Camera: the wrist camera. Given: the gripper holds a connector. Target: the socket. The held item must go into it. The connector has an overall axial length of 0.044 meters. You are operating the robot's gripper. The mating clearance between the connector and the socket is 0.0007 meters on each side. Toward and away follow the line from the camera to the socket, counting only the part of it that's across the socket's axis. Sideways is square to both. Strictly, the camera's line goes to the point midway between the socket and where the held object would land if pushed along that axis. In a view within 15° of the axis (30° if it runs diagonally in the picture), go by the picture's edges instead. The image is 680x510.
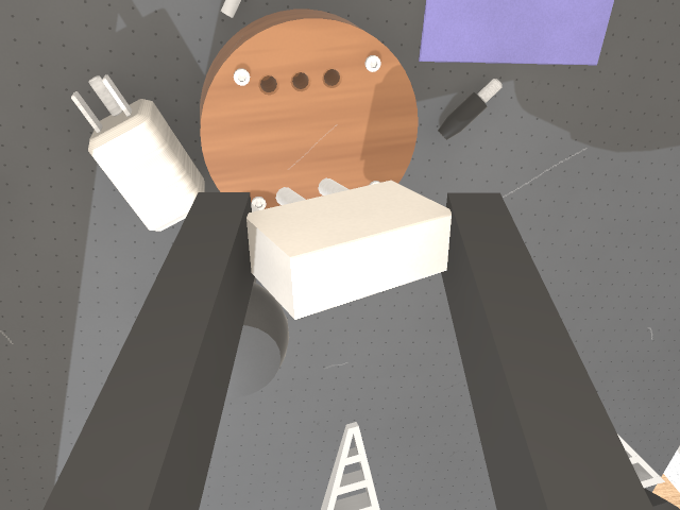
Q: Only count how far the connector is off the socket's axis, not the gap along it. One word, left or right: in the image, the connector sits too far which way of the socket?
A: left
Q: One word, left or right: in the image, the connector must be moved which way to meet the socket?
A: right
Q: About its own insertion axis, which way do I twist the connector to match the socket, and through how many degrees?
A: Counterclockwise, through 2 degrees.
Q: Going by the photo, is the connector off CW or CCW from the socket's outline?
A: It's off 2° CW.
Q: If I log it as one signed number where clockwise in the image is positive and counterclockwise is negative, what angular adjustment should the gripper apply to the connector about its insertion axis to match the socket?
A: -2°
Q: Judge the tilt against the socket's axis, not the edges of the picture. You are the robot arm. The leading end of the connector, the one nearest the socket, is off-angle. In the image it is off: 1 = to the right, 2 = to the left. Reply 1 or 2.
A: 2
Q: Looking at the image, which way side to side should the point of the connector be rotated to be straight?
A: Right
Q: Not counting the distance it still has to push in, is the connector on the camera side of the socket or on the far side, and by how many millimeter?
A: On the far side, 0.7 mm.
